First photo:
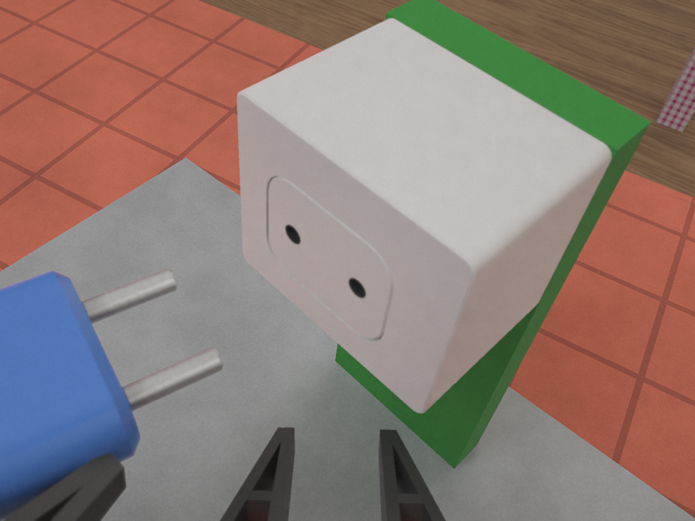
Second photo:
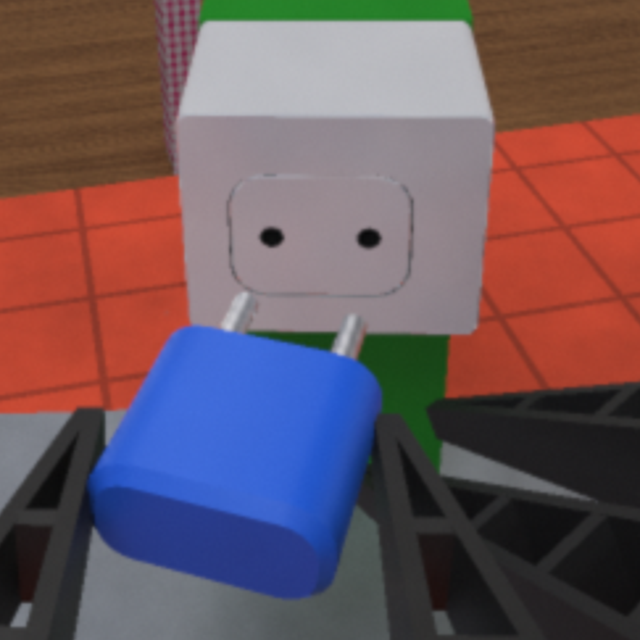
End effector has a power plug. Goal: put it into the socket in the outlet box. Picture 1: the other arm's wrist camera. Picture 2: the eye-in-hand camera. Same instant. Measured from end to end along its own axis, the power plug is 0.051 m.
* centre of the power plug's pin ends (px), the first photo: (195, 316)
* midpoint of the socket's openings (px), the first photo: (324, 260)
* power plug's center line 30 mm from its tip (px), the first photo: (23, 389)
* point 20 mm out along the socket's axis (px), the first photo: (249, 313)
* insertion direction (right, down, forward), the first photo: [0.70, -0.50, 0.51]
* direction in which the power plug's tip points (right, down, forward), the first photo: [0.84, -0.36, 0.41]
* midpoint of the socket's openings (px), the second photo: (320, 237)
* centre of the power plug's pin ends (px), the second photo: (300, 311)
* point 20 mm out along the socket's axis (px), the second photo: (318, 300)
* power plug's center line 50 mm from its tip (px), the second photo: (205, 537)
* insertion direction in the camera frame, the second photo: [0.06, -0.49, 0.87]
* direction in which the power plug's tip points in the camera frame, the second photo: [0.29, -0.47, 0.83]
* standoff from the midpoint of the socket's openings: 30 mm
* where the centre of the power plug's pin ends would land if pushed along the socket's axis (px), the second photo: (305, 215)
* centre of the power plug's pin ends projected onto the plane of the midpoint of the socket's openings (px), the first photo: (315, 235)
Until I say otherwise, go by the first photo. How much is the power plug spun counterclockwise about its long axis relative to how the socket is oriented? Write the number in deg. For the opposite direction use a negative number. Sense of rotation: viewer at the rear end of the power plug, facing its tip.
-3
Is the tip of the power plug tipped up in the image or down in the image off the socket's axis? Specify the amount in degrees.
down, 11°
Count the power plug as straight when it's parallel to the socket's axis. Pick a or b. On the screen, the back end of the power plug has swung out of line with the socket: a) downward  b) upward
b
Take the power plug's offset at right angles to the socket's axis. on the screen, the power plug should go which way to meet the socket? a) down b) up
a
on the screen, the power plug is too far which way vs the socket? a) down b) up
b
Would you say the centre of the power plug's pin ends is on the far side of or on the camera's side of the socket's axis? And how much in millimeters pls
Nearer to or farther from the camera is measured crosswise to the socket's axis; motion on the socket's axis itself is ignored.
camera's side, 3 mm
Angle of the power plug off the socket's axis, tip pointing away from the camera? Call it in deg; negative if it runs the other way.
-6
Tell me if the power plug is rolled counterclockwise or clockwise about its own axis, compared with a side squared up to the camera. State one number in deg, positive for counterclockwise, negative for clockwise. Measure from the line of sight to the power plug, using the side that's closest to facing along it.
32
